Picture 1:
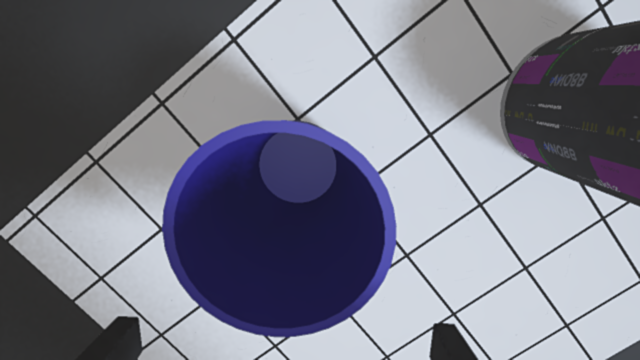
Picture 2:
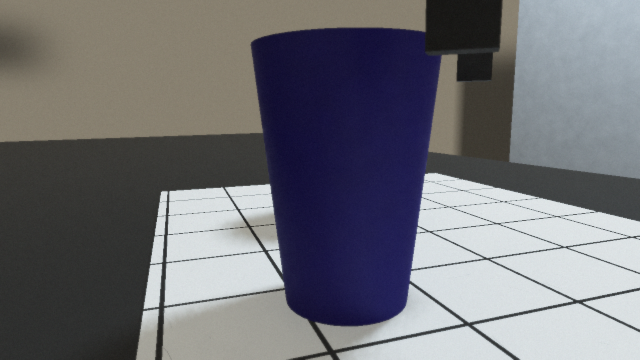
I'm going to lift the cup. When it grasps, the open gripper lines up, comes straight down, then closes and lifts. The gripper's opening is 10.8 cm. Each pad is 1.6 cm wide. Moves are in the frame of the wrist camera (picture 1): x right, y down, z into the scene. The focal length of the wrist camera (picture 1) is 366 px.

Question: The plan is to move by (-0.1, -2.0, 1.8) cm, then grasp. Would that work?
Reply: No

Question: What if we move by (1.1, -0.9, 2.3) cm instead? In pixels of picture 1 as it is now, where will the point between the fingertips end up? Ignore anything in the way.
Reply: (316, 294)

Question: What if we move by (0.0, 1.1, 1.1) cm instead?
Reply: (289, 353)
